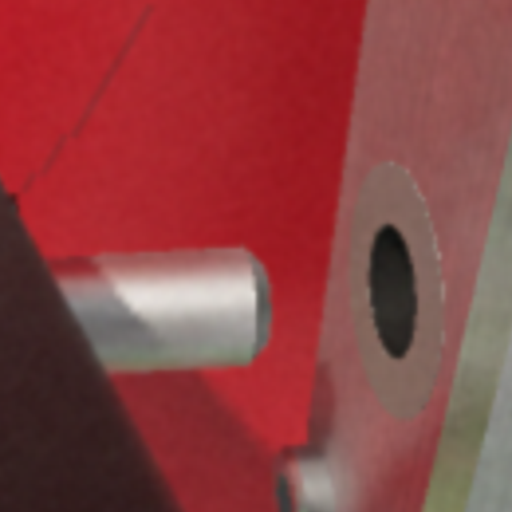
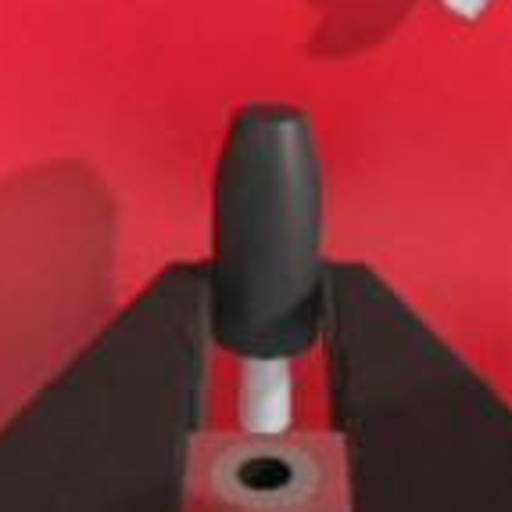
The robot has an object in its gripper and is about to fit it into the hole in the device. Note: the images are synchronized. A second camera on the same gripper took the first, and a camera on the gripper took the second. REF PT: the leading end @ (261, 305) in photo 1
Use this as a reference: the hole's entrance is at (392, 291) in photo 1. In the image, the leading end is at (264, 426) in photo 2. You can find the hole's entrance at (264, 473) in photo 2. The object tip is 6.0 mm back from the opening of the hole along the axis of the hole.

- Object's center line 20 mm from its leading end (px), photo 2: (266, 255)
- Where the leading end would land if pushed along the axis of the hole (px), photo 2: (264, 474)
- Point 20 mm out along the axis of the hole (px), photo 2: (264, 311)
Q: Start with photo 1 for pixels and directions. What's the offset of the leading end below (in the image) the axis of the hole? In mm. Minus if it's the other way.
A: +0.1
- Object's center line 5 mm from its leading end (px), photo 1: (152, 311)
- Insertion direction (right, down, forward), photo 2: [0.00, 0.96, 0.29]
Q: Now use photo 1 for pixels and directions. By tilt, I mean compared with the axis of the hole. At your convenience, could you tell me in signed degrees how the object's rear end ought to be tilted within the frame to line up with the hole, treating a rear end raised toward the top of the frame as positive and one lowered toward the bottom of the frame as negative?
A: -2°
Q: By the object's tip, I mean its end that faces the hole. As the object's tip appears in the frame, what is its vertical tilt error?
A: Tip tilted down
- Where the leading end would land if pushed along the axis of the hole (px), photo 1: (392, 293)
